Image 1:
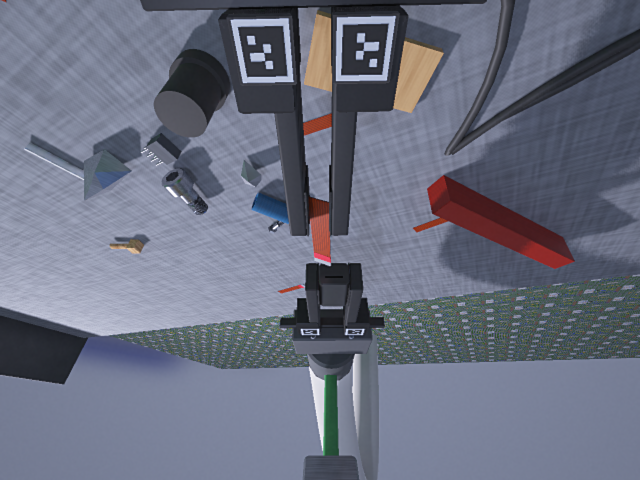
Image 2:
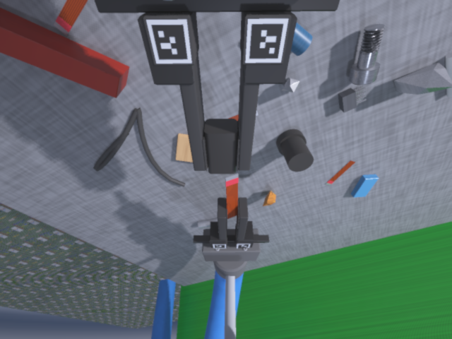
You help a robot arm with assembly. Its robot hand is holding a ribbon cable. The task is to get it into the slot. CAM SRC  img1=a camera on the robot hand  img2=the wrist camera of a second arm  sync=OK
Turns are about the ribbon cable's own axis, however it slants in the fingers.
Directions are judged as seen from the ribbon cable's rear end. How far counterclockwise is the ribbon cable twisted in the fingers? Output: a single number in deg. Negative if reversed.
-22.6
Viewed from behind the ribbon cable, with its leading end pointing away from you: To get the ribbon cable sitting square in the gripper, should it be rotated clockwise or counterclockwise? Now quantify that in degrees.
counterclockwise, 22.6 degrees
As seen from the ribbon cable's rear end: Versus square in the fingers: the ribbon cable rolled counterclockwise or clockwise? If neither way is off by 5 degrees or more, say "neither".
clockwise
